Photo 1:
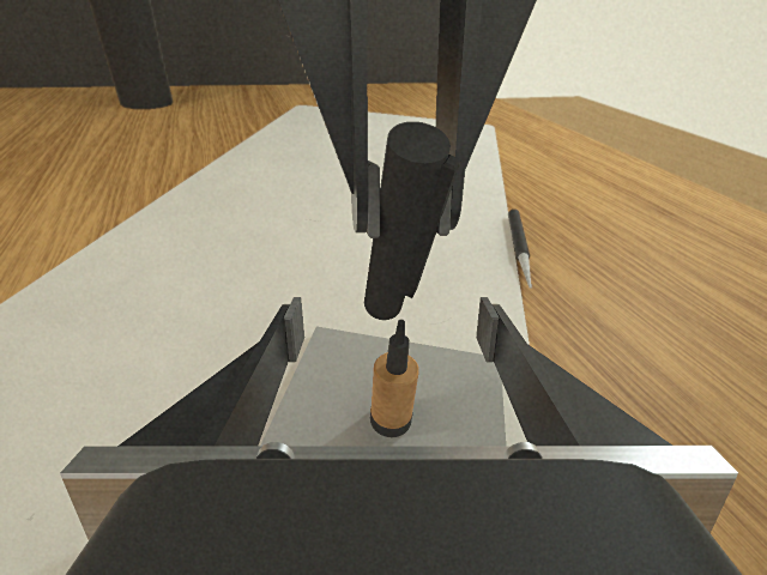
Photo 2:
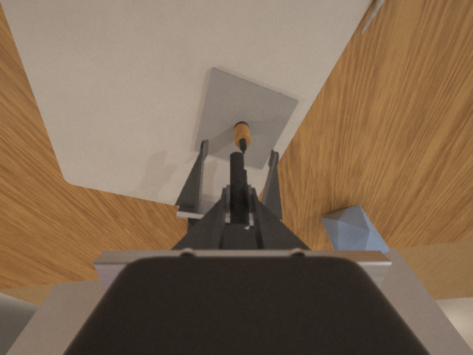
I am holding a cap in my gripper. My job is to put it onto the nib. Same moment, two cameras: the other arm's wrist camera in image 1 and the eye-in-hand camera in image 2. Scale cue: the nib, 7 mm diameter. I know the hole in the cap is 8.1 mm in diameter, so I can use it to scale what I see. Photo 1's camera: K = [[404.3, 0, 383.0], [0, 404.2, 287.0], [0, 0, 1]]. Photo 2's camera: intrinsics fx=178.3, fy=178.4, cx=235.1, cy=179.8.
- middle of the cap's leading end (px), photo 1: [383, 303]
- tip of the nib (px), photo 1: [401, 321]
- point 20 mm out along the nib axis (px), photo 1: [407, 265]
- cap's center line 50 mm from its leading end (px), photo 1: [413, 166]
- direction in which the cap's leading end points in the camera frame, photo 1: [-0.11, 0.54, 0.84]
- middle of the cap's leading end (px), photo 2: [236, 155]
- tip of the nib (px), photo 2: [243, 153]
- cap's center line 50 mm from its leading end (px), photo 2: [238, 217]
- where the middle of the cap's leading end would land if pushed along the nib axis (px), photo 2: [236, 151]
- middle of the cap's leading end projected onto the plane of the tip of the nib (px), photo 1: [381, 319]
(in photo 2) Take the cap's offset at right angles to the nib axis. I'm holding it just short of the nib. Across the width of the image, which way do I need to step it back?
To the right.
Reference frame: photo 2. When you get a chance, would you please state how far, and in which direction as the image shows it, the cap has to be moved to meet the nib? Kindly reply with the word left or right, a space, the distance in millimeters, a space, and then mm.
right 5.6 mm
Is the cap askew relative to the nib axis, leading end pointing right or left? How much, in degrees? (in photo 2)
right, 1°
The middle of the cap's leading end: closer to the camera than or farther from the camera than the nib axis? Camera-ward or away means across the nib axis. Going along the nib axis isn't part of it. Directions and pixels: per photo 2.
closer
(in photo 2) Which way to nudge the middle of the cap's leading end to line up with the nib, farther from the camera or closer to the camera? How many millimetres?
farther, 1.6 mm
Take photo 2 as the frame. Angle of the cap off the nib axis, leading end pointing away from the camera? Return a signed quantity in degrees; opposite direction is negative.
-20
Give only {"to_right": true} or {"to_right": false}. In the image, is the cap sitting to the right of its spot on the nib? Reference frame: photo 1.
{"to_right": false}
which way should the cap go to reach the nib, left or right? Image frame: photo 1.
right
